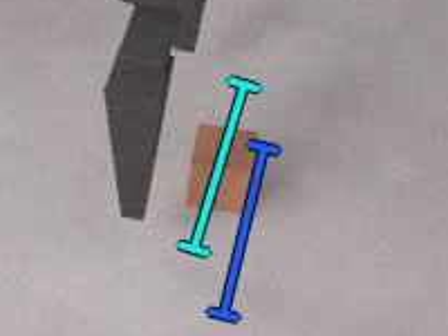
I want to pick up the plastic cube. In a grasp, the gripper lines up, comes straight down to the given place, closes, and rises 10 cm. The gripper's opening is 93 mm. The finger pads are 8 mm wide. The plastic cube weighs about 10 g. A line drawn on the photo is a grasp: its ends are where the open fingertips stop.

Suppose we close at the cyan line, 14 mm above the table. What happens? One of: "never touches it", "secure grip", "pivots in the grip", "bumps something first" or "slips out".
secure grip
